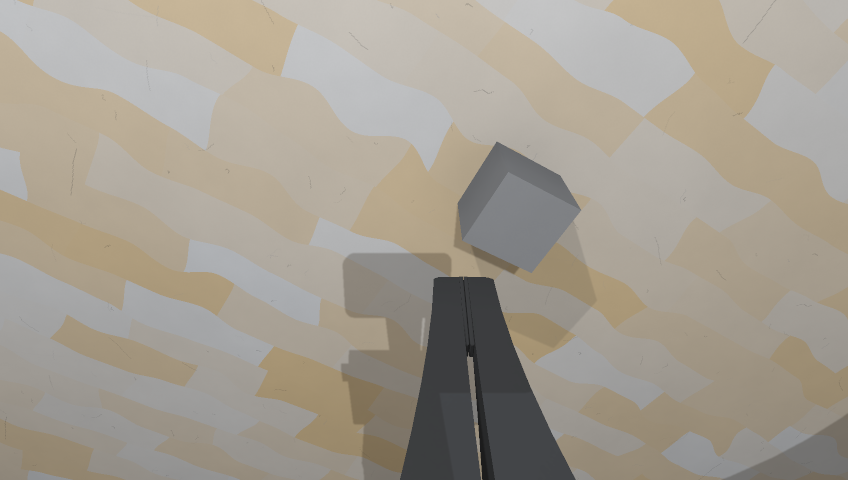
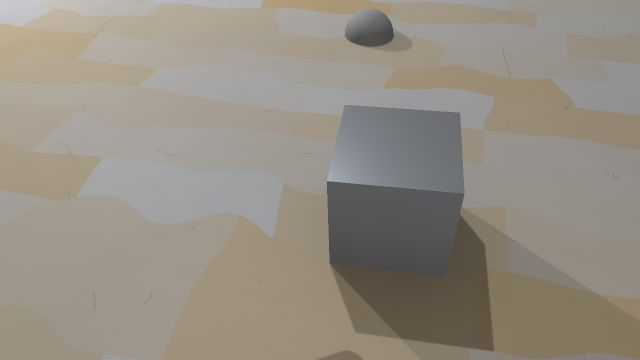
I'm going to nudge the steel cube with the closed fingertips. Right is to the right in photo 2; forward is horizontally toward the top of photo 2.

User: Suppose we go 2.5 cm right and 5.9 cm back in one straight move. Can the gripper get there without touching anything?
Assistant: Yes
